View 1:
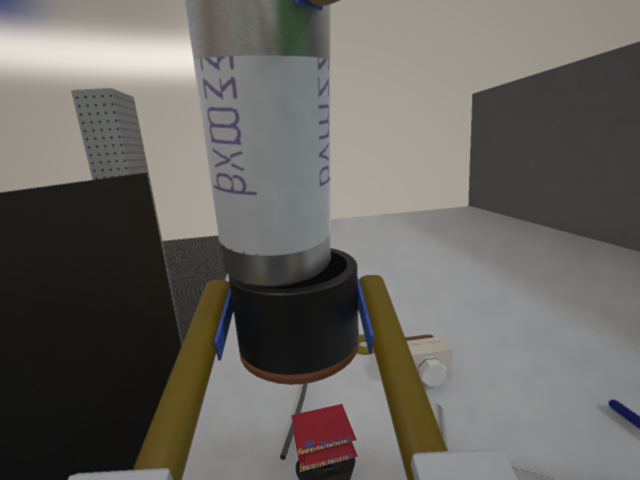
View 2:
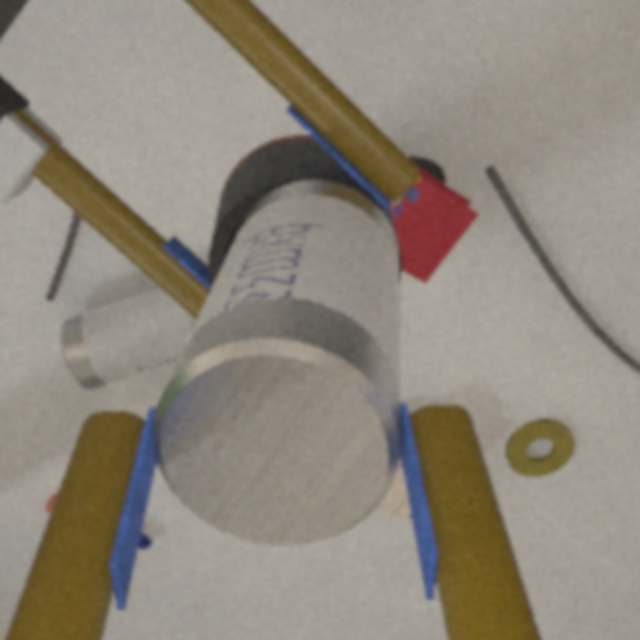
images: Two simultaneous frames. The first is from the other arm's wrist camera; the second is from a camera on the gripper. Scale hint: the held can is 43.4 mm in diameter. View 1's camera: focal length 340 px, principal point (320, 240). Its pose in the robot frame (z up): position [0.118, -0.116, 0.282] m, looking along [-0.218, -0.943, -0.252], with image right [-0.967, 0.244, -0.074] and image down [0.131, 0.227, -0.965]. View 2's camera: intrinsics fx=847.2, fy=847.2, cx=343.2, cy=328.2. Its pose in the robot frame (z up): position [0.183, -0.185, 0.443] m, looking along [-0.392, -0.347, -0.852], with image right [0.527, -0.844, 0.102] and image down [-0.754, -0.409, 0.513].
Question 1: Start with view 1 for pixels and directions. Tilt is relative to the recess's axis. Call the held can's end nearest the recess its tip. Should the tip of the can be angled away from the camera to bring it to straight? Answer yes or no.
no
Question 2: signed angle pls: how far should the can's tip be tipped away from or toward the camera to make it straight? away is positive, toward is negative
-6.9°
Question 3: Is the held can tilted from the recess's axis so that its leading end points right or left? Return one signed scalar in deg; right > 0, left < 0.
-1.4
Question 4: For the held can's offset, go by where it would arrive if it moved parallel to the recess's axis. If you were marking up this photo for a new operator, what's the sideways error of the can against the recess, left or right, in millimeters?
Left, 6.3 mm
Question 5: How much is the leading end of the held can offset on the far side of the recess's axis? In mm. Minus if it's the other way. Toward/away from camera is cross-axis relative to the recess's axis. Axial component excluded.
-0.7
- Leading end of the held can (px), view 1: (277, 261)
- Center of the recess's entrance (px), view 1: (293, 265)
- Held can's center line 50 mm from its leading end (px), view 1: (268, 135)
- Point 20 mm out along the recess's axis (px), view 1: (289, 219)
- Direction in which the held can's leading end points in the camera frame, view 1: [0.01, 0.91, 0.41]
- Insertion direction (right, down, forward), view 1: [0.05, 0.95, 0.30]
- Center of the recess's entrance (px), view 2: (305, 270)
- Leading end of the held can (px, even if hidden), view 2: (317, 256)
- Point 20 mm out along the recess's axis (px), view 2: (306, 305)
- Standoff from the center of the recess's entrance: 2.6 mm
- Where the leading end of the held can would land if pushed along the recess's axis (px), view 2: (317, 252)
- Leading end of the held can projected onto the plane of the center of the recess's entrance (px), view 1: (278, 267)
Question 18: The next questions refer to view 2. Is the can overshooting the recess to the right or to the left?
right
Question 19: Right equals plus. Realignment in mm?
-3.5 mm
